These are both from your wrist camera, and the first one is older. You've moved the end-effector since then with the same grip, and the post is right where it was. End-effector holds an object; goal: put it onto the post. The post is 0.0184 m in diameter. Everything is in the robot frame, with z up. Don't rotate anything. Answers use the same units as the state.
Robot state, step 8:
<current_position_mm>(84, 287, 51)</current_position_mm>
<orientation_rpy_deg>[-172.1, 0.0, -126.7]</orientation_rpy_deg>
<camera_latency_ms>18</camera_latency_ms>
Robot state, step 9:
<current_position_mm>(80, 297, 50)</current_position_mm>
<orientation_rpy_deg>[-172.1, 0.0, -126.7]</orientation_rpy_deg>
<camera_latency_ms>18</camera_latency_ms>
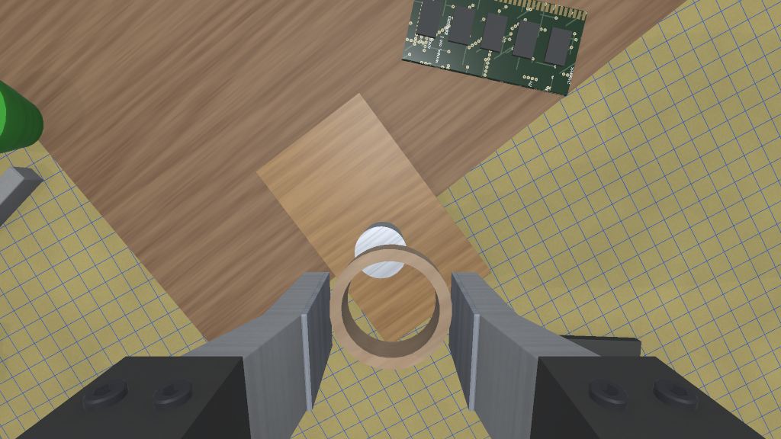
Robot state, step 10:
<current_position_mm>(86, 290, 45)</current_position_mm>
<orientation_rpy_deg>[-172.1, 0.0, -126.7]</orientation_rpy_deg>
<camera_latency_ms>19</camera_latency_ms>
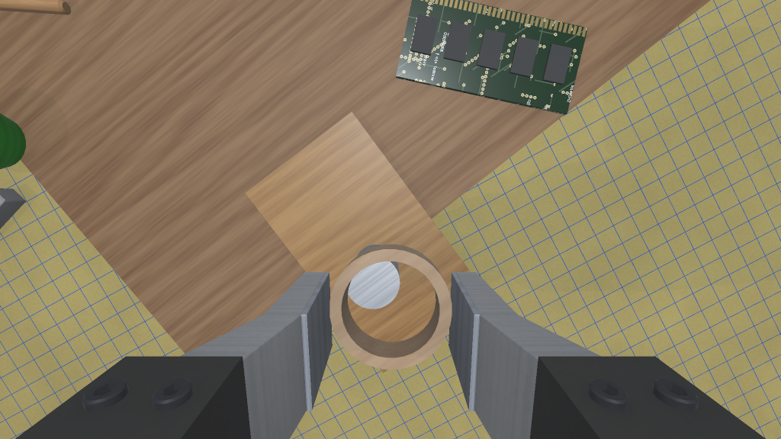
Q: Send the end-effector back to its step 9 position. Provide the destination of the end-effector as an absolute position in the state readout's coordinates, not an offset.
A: (80, 297, 50)

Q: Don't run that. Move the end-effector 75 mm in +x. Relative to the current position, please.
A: (75, 0, 0)
